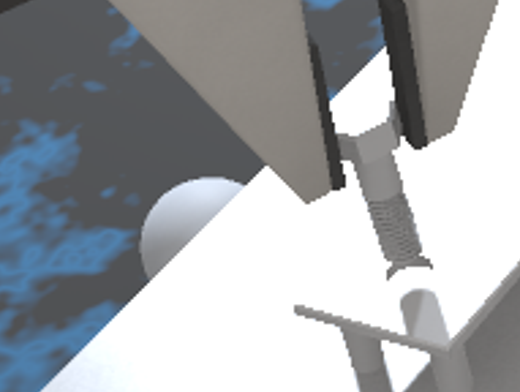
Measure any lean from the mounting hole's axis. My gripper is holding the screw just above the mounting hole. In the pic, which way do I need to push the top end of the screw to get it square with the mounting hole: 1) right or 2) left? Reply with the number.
1
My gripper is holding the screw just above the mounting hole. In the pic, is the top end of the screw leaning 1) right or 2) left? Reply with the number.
2
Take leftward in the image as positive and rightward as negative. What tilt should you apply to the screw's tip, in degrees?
2°
